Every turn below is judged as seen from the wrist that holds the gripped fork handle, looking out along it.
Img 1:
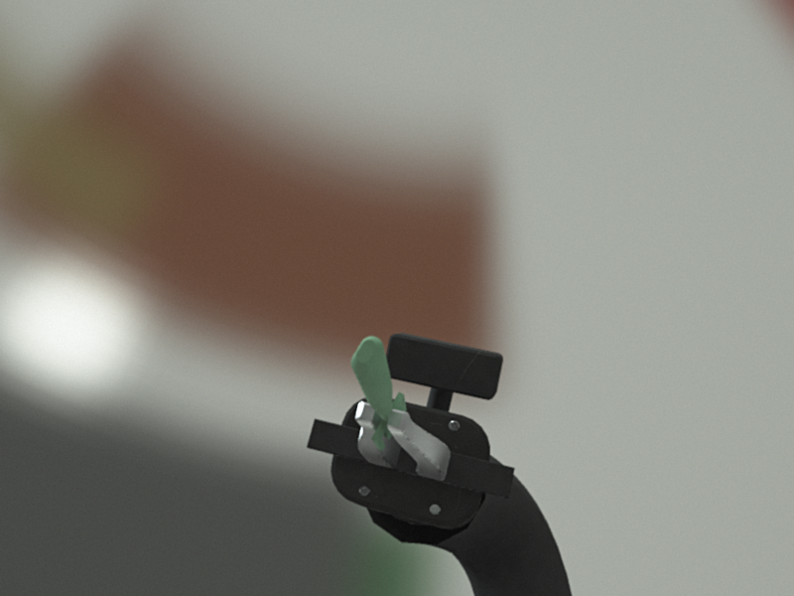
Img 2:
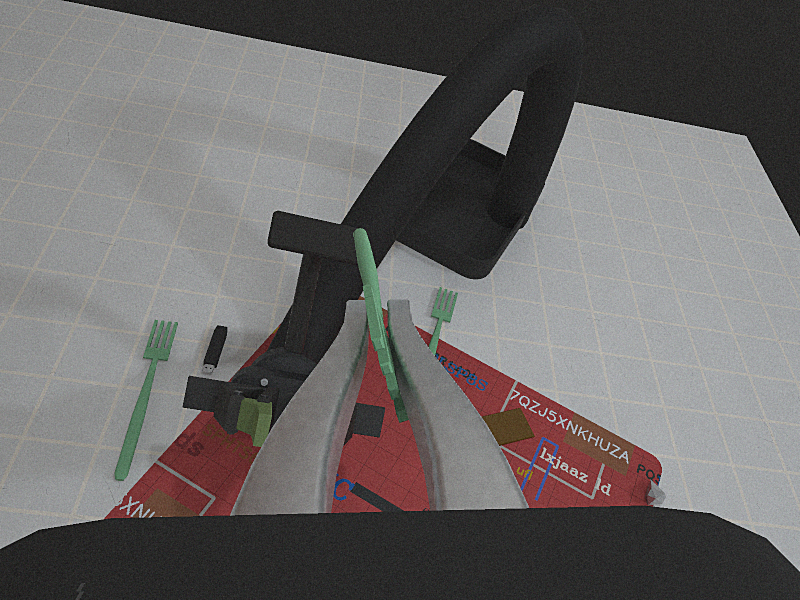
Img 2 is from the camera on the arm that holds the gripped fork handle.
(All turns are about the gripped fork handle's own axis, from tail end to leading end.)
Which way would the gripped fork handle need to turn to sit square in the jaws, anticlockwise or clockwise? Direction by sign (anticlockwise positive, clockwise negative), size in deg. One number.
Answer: -17
